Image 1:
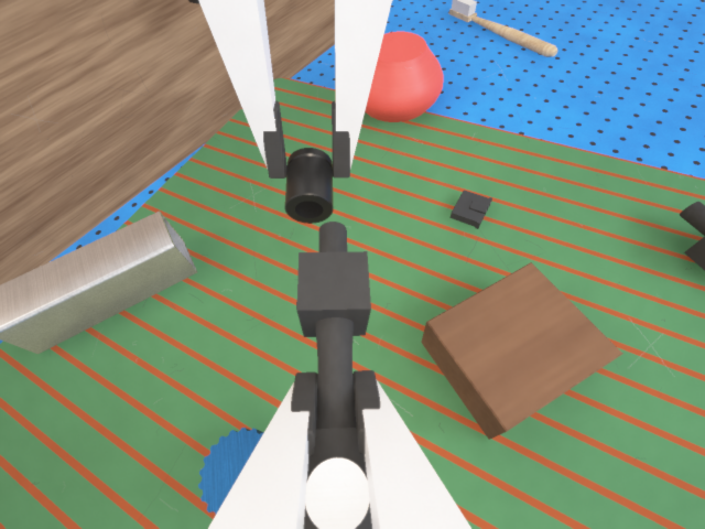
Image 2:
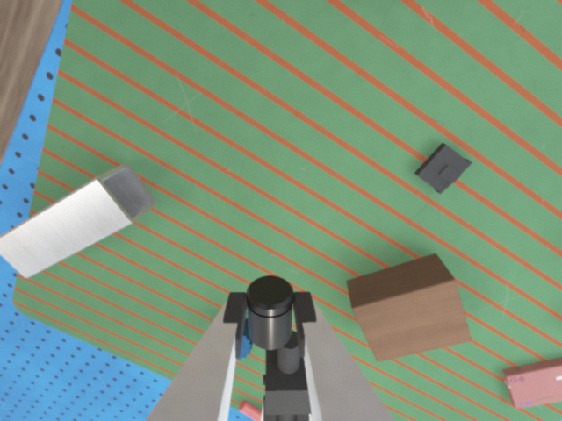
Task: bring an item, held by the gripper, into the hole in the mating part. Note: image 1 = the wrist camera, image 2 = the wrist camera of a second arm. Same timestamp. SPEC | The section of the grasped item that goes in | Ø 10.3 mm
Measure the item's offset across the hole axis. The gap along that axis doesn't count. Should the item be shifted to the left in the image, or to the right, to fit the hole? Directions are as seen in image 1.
It should be shifted to the left.

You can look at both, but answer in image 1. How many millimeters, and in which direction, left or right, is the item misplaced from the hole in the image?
9 mm, right

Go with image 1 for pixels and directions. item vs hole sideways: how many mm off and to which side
9 mm, right

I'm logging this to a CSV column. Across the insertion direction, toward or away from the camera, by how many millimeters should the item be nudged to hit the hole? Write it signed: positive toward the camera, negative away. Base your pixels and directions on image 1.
2

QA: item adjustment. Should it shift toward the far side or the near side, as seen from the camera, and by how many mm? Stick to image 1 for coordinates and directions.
Near side, 2 mm
